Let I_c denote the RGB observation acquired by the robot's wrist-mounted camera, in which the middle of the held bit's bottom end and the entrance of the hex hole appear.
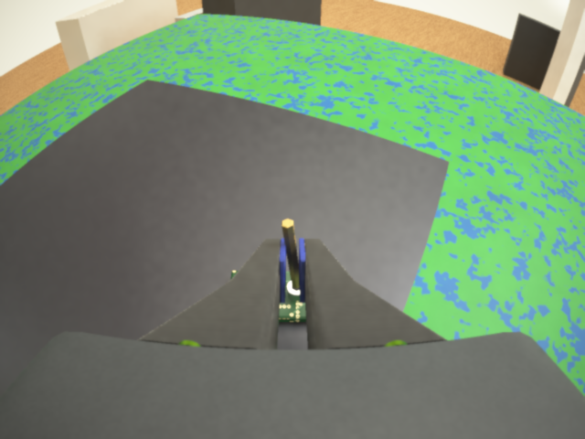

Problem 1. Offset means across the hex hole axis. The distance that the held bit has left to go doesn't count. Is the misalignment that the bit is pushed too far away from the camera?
No
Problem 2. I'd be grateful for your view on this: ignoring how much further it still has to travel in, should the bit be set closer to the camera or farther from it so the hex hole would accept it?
farther
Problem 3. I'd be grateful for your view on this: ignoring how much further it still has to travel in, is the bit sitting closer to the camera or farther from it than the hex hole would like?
closer
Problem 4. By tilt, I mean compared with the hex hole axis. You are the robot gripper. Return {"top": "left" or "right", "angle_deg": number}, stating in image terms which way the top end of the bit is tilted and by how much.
{"top": "left", "angle_deg": 6}
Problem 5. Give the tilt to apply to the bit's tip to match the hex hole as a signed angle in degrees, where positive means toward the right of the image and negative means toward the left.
-6°
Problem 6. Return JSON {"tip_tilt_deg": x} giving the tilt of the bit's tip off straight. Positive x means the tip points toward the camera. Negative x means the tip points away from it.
{"tip_tilt_deg": 6}
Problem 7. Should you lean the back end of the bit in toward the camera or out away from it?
toward
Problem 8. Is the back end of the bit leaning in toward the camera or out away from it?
away
